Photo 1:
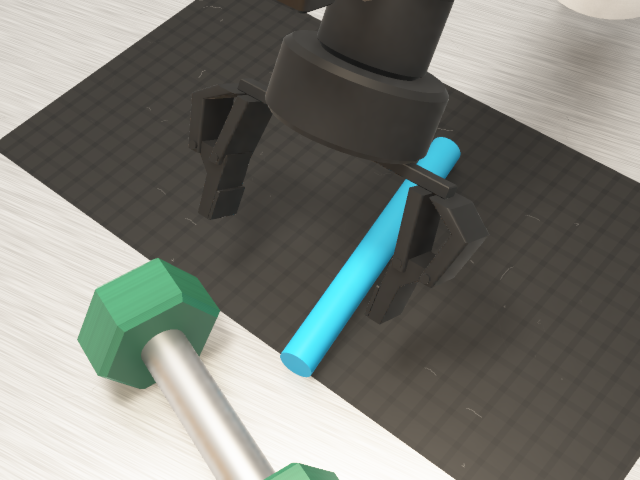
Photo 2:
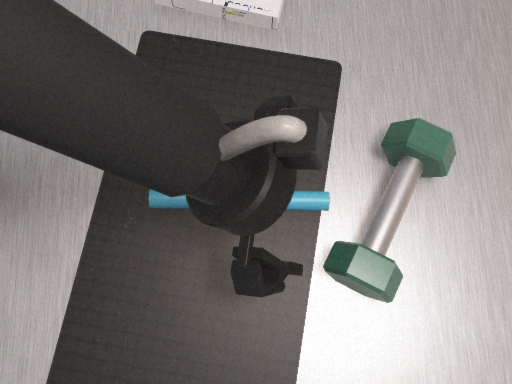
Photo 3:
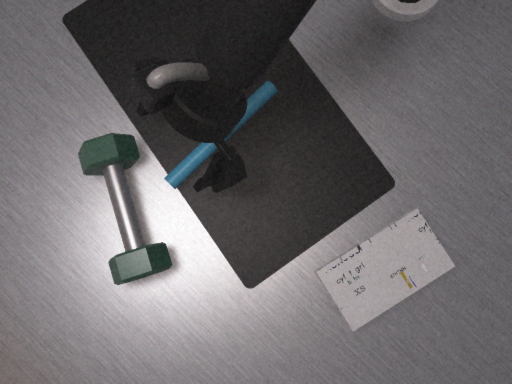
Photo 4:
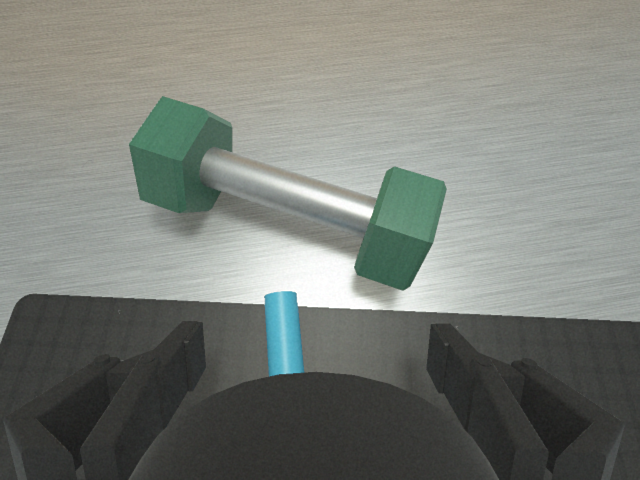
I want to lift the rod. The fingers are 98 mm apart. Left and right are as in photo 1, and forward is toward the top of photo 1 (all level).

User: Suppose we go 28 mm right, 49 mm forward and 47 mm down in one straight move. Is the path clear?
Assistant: No.
